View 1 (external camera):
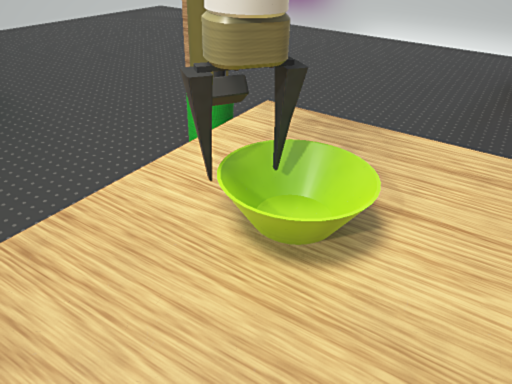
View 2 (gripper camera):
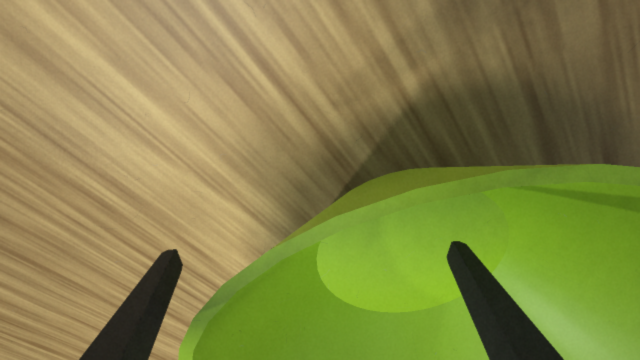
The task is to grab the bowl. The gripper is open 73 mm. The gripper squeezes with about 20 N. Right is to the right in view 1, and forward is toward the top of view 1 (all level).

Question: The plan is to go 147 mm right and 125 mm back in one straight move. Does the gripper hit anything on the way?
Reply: Yes
